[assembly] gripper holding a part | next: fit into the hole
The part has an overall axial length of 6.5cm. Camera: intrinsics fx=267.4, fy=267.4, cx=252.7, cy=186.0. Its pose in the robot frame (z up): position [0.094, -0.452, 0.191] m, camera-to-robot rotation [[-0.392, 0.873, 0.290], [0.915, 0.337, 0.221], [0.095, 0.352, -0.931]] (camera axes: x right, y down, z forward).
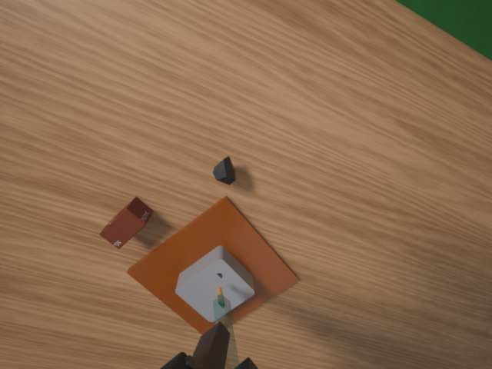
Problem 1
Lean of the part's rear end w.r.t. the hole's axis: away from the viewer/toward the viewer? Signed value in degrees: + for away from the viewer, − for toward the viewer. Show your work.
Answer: Tip at (219, 287)
50 mm back along its center line: (228, 346)
If it were straight, that would be at (217, 352)
The difference has a component of 4.8 px toward the viewer
At about 1.33 px/mm, that's 4.8 / 1.33 = 3.6 mm
Its rear end leans asin(3.6 / 50) = 4° that way, so its tip points away from the viewer
=> -4
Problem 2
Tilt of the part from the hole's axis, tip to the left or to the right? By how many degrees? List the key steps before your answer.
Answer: Tip at (219, 287)
50 mm back along its center line: (228, 346)
If it were straight, that would be at (217, 352)
The difference has a component of 10.6 px to the right
At about 1.84 px/mm, that's 10.6 / 1.84 = 5.8 mm
Its rear end leans asin(5.8 / 50) = 7° that way, so its tip points to the left
=> 7° left
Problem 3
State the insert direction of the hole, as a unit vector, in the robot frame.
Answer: [0.00, 0.00, -1.00]
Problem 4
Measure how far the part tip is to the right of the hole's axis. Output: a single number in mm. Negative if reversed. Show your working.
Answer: Tip at (219, 287), hole at (220, 275)
Gap along the axis ≈ 11.0 mm
Pushed straight in, it lands at (219, 277)
Its miss has a component of 0.7 px to the left
Scale that way ≈ 1.33 px/mm
Offset = 0.7 / 1.33 = 0.5 mm
=> -0.5
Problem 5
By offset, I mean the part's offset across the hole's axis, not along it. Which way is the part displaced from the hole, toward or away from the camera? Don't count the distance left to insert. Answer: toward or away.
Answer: away
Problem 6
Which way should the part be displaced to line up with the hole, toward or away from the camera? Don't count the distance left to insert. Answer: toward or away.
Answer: toward
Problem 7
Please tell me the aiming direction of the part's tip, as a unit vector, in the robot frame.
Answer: [0.11, -0.08, -0.99]
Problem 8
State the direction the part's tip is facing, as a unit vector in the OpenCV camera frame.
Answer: [-0.21, -0.28, 0.93]
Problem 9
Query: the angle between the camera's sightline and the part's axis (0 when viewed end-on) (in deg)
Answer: 38
